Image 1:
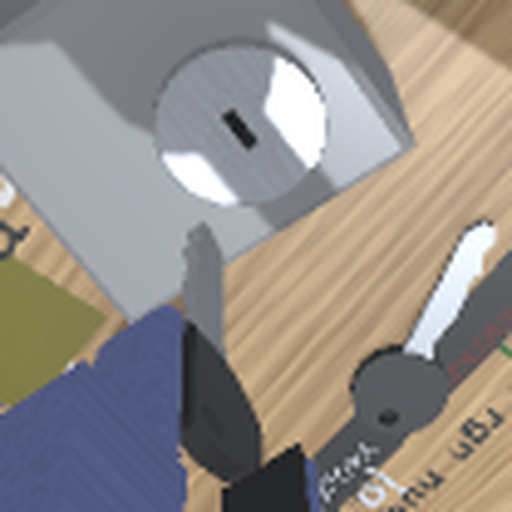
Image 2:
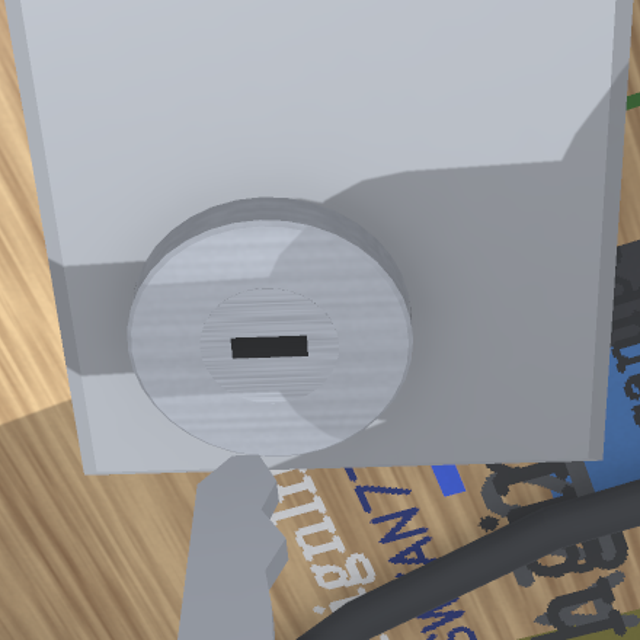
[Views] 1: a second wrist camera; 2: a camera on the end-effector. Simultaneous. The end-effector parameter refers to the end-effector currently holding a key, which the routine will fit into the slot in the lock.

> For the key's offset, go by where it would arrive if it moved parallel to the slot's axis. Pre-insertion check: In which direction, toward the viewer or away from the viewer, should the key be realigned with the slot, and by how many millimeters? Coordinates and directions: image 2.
Away from the viewer, 7 mm
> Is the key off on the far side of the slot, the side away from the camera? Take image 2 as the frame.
No
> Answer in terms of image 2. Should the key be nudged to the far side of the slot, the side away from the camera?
Yes
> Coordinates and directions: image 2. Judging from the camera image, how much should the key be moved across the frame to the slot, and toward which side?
1 mm toward the right
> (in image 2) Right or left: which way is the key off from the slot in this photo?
It's off to the left.
